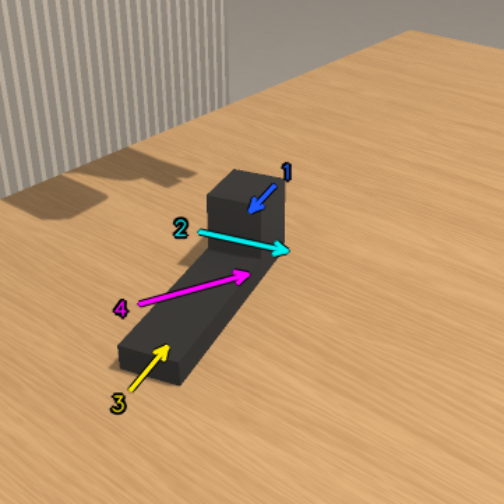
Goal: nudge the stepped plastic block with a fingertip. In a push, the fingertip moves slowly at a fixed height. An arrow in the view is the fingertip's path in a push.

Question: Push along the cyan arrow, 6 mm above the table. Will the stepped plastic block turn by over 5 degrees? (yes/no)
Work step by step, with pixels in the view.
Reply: The push goes from [200, 232] to [286, 250].
In the view, it goes mostly right.
The center of mass is at [225, 259]. Projected to the push's height, it's at [225, 276].
The push's line passes above the center of mass.
Pushing right, above the center of mass, turns it clockwise.
Answer: yes
